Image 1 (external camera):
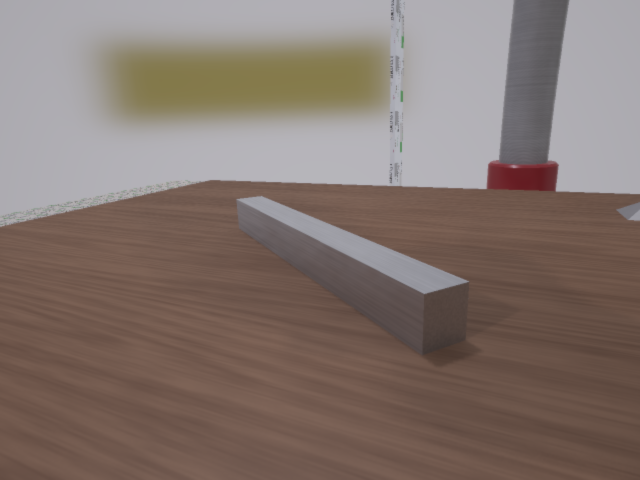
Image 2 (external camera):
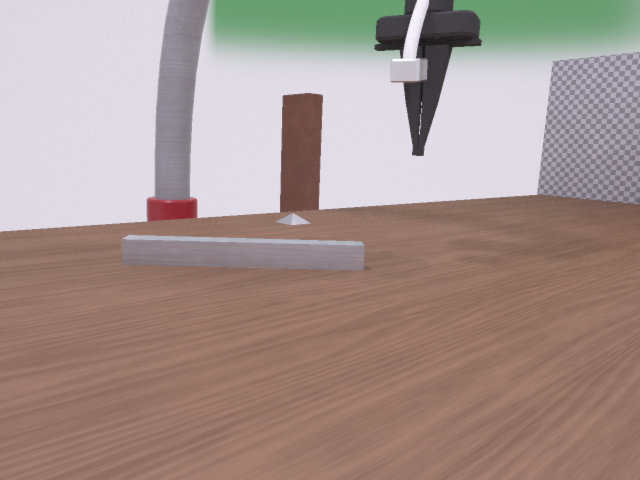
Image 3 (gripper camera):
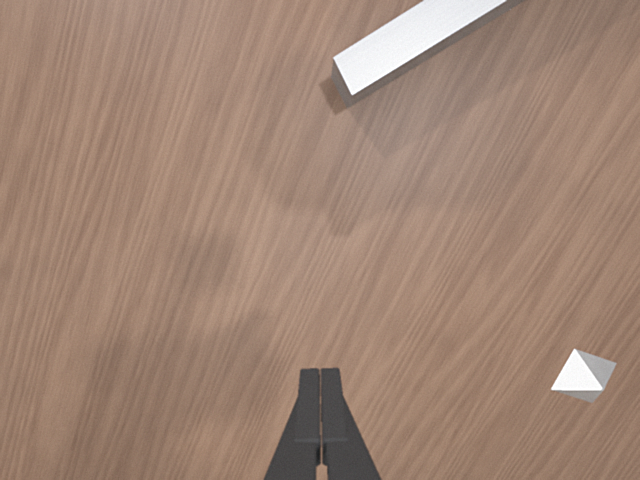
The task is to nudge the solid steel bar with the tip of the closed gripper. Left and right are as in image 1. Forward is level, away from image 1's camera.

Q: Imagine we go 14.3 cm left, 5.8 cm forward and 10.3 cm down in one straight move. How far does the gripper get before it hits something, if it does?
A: About 16.4 cm
